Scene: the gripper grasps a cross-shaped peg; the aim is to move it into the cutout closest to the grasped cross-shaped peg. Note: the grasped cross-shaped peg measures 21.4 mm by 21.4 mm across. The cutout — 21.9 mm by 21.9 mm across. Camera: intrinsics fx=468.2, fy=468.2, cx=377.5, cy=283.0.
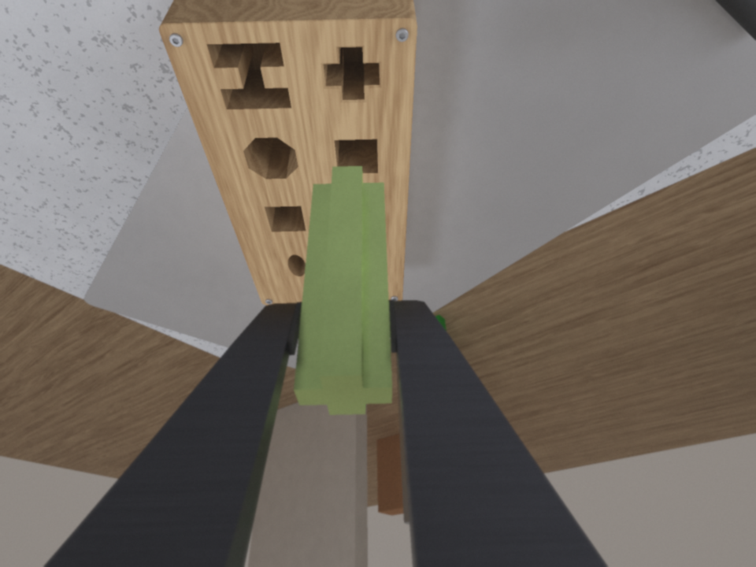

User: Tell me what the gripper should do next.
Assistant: It's lined up and straight, so slide it straight in.
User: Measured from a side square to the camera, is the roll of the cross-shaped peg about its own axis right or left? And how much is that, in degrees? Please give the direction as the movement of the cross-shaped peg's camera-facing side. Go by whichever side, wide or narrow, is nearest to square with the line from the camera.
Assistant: left, 5°
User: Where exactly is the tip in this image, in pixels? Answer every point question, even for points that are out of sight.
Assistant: (349, 194)
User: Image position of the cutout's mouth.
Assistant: (352, 75)
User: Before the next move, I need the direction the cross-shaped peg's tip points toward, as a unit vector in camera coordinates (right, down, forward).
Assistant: [-0.02, -0.80, 0.60]
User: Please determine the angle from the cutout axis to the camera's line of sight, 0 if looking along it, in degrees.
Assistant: 30°
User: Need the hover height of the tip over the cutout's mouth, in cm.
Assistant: 6.77 cm
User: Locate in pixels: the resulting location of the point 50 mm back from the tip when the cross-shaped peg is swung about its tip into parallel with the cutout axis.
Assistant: (346, 334)
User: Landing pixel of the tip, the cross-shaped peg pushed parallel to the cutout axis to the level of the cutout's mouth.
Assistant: (352, 75)
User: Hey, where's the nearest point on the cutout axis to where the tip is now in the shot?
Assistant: (349, 194)
